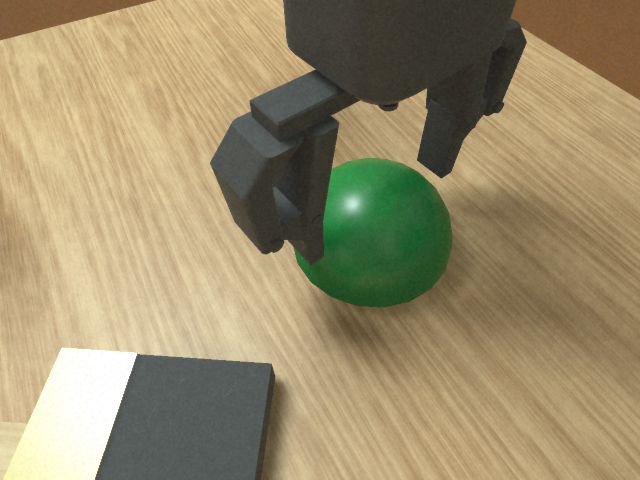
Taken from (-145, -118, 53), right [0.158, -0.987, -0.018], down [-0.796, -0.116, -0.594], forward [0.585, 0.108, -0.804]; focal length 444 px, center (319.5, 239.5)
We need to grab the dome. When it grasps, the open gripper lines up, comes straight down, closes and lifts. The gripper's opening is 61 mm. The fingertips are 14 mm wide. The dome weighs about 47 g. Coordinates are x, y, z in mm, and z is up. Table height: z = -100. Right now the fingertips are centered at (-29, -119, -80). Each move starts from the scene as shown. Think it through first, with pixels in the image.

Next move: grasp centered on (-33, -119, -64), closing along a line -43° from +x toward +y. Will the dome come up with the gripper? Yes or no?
Open fingertips: (310, 225) and (437, 147)
Their height above the table: 36 mm
Way in: clear.
Between the pads: nothing. They close 3 mm short of it.
Answer: No

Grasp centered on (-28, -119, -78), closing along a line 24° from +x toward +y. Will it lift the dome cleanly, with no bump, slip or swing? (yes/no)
Open fingertips: (351, 148) and (402, 262)
Their height above the table: 22 mm
Way in: clear.
The fingers overlap it by 11 mm from their tips.
They meet a corner or a slope.
That's too steep for friction to hold.
Answer: no
